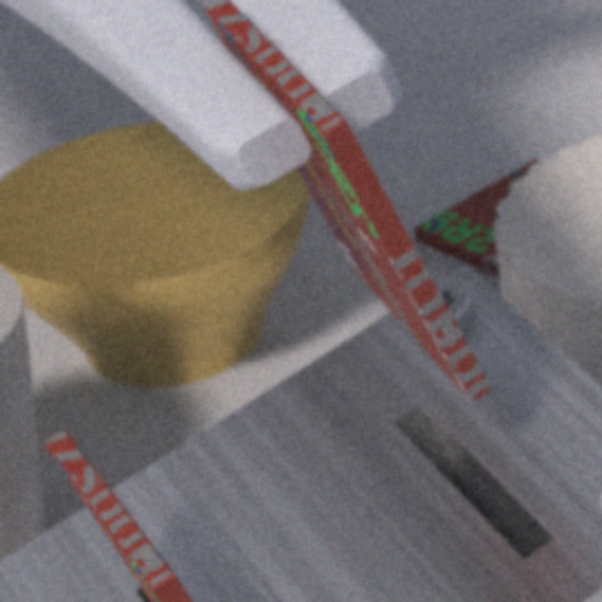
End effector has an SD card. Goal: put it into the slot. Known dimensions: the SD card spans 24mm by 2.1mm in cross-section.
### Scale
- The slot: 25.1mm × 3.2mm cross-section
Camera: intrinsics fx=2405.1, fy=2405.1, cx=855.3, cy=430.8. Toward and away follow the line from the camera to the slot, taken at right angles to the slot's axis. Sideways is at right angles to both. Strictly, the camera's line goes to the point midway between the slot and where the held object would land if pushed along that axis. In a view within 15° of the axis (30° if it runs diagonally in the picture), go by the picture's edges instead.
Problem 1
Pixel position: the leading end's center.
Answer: (422, 329)
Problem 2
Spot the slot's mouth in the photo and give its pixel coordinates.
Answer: (470, 478)
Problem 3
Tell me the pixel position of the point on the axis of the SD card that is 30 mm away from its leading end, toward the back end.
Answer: (282, 79)
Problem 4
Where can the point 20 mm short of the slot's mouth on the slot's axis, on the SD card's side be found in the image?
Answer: (388, 315)
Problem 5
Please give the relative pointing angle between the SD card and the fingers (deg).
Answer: 92.6°
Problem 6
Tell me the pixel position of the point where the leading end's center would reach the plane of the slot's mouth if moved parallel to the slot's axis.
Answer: (455, 397)
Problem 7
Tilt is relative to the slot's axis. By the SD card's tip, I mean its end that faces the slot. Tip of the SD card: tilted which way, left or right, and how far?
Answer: 2.1° to the right
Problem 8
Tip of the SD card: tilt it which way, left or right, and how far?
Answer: 2.1° to the left
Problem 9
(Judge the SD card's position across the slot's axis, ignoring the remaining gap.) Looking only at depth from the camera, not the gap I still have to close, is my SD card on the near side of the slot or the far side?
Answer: It's on the far side.
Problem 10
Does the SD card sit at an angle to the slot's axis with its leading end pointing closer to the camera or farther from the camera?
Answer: farther
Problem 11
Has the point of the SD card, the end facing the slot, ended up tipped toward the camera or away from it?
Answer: Away from it
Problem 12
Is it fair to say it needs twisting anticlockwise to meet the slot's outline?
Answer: Yes
